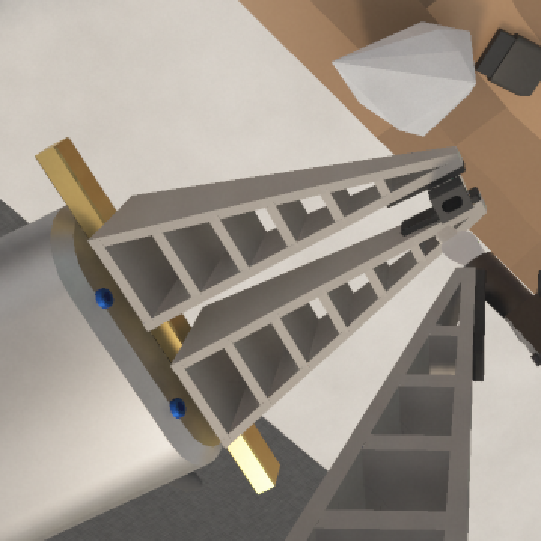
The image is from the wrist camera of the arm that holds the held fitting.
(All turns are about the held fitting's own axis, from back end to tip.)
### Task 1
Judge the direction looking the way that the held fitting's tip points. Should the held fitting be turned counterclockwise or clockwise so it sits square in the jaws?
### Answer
Clockwise

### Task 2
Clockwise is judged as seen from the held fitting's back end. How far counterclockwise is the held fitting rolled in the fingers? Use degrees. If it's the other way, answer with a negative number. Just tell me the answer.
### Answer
32

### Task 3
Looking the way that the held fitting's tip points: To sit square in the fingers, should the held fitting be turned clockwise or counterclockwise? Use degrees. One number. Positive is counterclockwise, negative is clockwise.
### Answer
-32

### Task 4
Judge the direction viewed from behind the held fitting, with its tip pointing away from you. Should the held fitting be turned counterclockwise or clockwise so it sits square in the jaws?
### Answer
Clockwise
